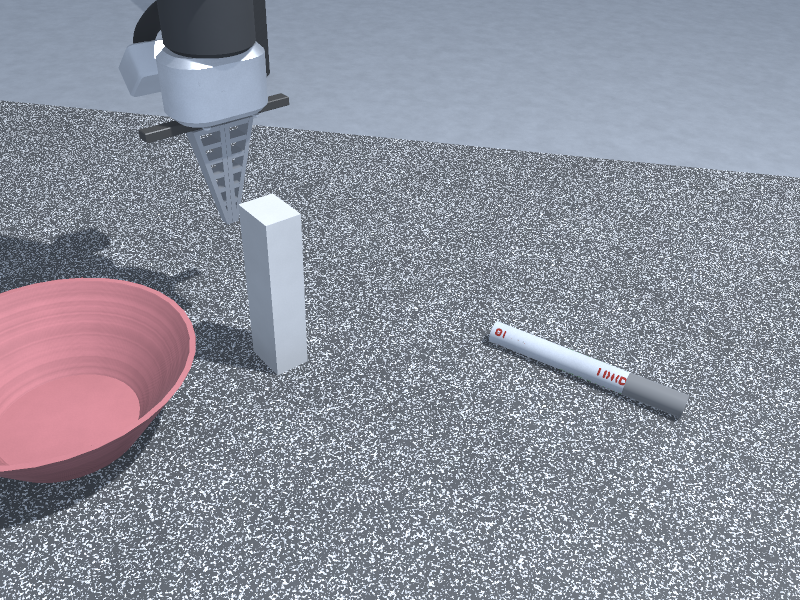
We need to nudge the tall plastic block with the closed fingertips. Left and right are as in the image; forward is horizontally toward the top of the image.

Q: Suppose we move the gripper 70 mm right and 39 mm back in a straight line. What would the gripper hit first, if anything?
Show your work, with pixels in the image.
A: Path of the gripper's tip: [230, 220] to [327, 255]
Height above the table: 86 mm to 86 mm
After 35 mm, a finger hits the tall plastic block at [256, 199].
Answer: The tall plastic block
